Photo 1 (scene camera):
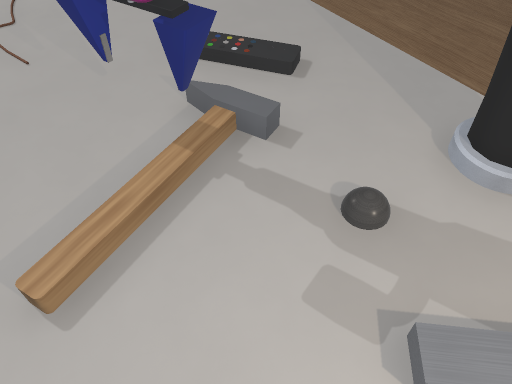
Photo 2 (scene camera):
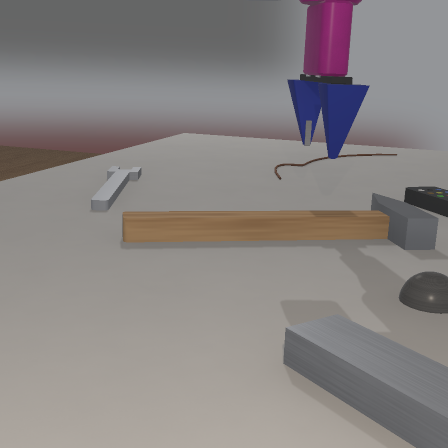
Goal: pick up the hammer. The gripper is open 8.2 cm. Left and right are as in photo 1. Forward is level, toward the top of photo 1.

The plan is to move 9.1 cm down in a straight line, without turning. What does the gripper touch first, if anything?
The hammer
